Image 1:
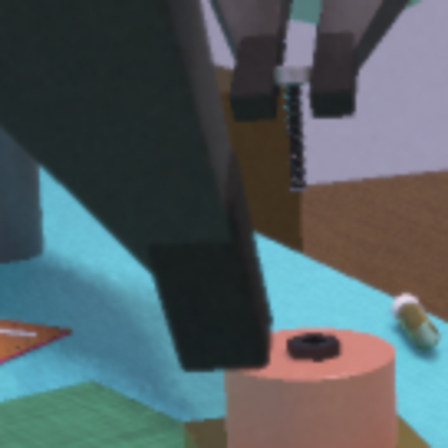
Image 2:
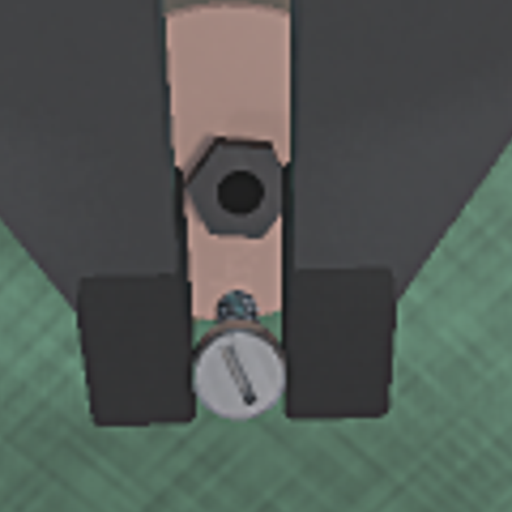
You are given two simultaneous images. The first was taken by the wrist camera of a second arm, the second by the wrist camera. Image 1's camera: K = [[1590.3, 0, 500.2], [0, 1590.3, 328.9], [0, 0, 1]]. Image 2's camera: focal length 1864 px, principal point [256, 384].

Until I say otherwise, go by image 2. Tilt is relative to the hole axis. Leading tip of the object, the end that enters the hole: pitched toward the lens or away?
Away

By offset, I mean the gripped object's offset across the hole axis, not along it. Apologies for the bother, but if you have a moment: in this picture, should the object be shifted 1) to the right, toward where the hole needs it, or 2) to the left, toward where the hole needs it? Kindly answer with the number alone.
1

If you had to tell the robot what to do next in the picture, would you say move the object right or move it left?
I'd say move it right.

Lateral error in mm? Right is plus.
-2 mm
